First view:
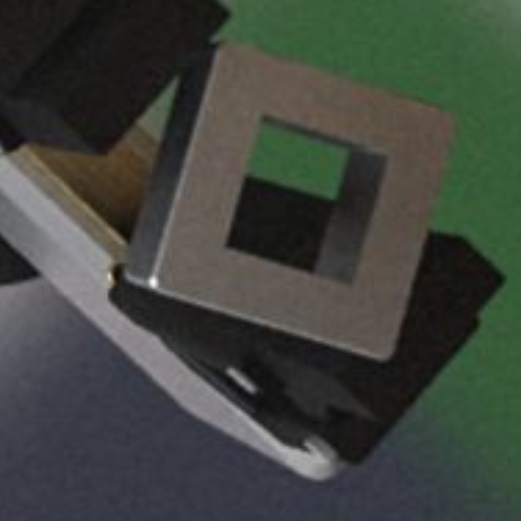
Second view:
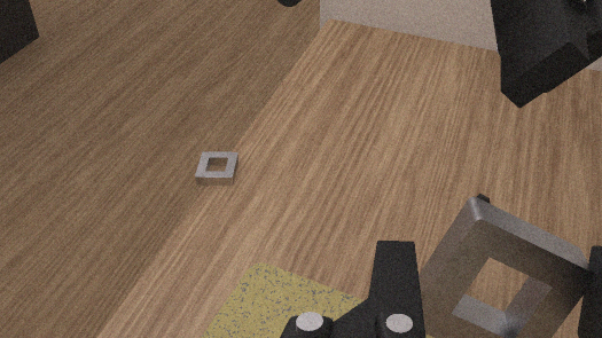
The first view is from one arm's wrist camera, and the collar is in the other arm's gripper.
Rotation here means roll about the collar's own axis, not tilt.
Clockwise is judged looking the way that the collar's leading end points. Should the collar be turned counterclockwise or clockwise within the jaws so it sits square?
counterclockwise
